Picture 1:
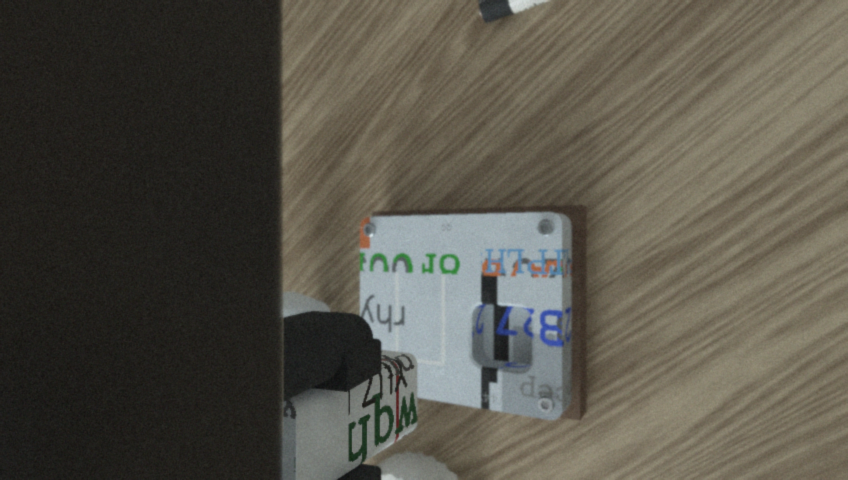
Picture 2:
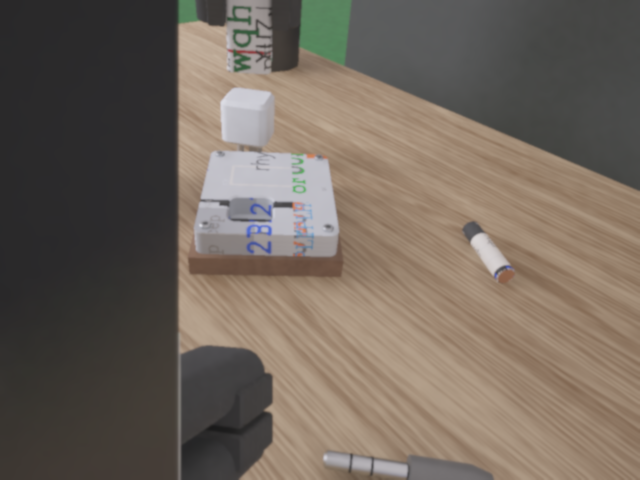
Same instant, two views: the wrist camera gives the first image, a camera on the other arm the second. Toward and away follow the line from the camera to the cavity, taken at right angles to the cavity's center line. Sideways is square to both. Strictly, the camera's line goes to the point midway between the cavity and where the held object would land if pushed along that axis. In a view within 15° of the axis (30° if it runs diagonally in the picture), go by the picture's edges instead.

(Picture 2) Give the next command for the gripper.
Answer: It's lined up and straight, so slide it straight in.
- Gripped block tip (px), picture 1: (384, 387)
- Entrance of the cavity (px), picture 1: (500, 337)
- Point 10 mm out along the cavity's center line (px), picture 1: (490, 342)
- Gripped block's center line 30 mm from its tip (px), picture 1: (298, 426)
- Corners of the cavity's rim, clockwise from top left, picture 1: (470, 303), (531, 307), (531, 373), (470, 365)
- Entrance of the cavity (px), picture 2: (250, 208)
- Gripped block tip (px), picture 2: (250, 66)
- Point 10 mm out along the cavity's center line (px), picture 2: (250, 192)
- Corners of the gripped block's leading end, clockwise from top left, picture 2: (230, 58), (271, 60), (270, 74), (227, 72)
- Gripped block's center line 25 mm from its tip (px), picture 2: (249, 5)
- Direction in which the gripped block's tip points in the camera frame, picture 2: [-0.07, 0.79, 0.61]
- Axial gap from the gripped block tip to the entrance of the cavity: 74.5 mm
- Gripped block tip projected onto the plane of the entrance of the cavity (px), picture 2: (250, 206)
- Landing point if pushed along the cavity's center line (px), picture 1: (495, 337)
